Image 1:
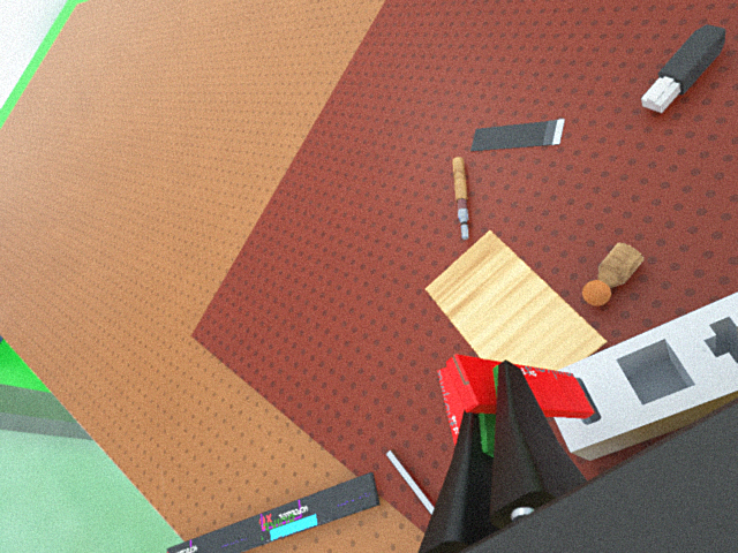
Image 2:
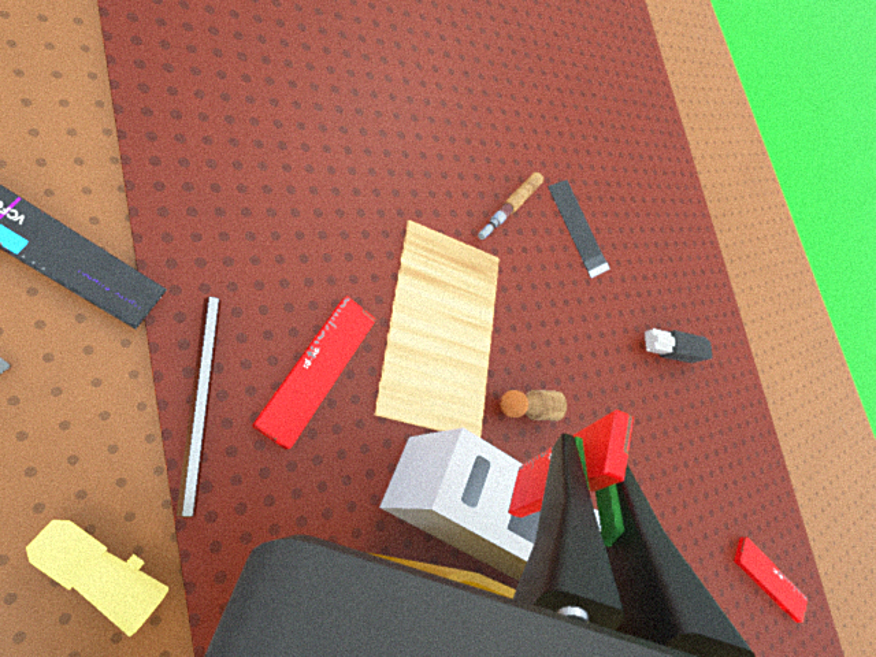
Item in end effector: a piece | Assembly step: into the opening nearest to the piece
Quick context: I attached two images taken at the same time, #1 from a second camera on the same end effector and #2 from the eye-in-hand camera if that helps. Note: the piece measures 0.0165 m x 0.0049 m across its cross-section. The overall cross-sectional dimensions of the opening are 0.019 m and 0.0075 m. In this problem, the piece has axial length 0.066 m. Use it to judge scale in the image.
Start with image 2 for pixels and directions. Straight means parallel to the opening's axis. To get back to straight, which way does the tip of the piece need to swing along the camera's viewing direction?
Toward the camera
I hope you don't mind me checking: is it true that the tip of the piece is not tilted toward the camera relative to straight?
Yes
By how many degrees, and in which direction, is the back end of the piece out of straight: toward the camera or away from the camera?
17°, toward the camera
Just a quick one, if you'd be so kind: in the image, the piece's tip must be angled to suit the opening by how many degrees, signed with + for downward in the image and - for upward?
-9°
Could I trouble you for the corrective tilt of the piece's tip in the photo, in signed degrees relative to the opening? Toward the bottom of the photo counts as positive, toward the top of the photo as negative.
-9°
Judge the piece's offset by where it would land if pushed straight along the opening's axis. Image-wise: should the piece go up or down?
Up
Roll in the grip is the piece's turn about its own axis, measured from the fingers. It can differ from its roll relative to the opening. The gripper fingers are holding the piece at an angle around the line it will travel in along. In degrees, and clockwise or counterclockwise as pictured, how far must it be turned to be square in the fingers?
3 degrees, counterclockwise
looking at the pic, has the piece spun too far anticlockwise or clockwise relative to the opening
anticlockwise
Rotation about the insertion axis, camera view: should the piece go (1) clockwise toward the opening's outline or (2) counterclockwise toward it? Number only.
1
